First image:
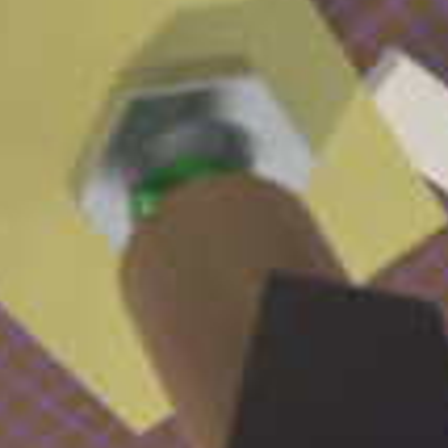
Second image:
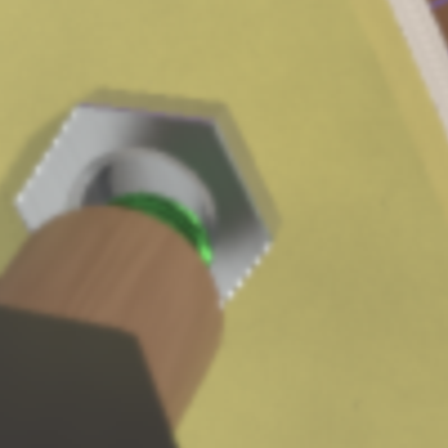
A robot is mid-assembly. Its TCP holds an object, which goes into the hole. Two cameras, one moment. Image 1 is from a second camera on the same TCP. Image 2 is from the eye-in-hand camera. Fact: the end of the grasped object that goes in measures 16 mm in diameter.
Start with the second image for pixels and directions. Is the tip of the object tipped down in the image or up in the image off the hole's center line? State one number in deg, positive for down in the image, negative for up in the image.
-2.9
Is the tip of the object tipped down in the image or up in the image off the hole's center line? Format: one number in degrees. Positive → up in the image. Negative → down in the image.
2.9
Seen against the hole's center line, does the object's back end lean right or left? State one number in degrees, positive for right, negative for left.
-0.6
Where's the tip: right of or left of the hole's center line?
Right
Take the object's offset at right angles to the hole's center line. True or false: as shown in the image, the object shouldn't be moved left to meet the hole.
False
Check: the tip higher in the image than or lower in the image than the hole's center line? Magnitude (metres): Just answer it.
Lower, 0.0006 m
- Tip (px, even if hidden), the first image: (189, 207)
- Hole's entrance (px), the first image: (199, 184)
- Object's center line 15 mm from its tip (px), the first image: (221, 266)
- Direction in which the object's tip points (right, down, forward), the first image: [-0.34, -0.46, 0.82]
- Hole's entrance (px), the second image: (140, 223)
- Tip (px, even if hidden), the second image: (150, 249)
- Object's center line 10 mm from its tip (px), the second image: (126, 287)
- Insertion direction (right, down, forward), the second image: [0.34, -0.37, 0.86]
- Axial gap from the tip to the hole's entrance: 0.0059 m
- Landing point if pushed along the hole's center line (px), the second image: (161, 231)
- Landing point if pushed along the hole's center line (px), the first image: (178, 184)
